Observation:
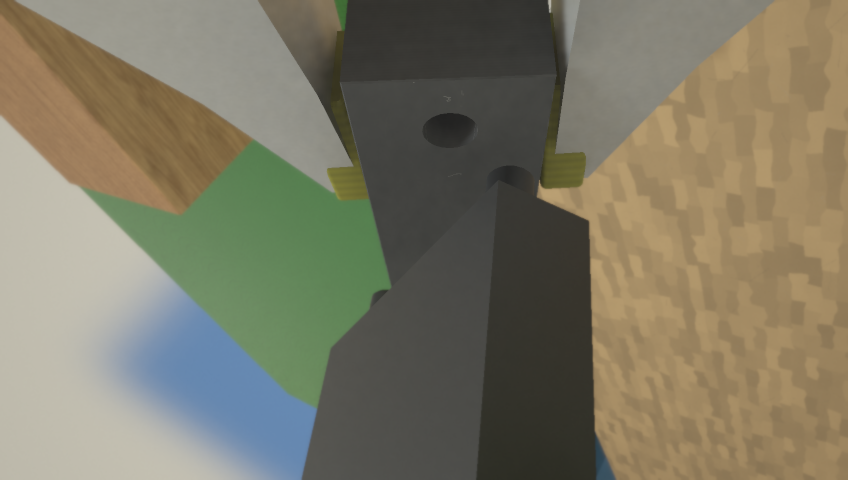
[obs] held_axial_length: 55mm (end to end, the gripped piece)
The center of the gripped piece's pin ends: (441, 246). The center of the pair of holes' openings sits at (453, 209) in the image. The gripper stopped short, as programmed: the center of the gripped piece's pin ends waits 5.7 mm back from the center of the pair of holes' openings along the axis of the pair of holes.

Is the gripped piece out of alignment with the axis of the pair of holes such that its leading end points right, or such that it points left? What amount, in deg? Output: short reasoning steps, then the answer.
Leading end at (441, 246)
30 mm back along its center line: (418, 420)
If it were straight, that would be at (441, 429)
The difference has a component of 22.2 px left
At about 7.03 px/mm, that's 22.2 / 7.03 = 3.2 mm
Its tail end leans asin(3.2 / 30) = 6° that way, so its leading end points right
Answer: 6° right
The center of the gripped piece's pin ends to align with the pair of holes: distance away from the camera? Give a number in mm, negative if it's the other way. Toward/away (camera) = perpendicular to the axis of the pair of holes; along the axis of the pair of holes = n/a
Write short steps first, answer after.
Leading end at (441, 246), pair of holes at (453, 209)
Gap along the axis ≈ 5.7 mm
Pushed straight in, it lands at (441, 216)
Its miss has a component of 7.6 px away from the camera
Scale that way ≈ 3.08 px/mm
Offset = 7.6 / 3.08 = 2.5 mm
Answer: -2.5
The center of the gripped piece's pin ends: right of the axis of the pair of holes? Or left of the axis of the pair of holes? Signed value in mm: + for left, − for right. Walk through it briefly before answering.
Leading end at (441, 246), pair of holes at (453, 209)
Gap along the axis ≈ 5.7 mm
Pushed straight in, it lands at (441, 216)
Its miss has a component of 12.1 px left
Scale that way ≈ 5.93 px/mm
Offset = 12.1 / 5.93 = 2.0 mm
Answer: 2.0
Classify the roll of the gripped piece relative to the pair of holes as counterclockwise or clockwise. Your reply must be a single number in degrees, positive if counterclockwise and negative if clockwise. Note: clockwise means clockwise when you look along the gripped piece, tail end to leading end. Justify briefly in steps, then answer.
Across its leading end, its midline runs from (424, 239) to (458, 253)
Matched to the pair of holes, that would run from (422, 245) to (461, 247)
So it's rolled about 30° clockwise
Answer: -30
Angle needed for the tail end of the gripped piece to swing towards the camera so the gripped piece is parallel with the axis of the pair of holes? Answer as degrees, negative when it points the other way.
-7
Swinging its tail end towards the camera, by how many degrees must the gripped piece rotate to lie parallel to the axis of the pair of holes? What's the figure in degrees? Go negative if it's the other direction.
-7
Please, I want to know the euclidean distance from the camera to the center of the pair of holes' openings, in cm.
11.1 cm
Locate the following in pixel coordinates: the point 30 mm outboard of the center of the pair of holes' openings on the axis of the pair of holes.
(455, 385)
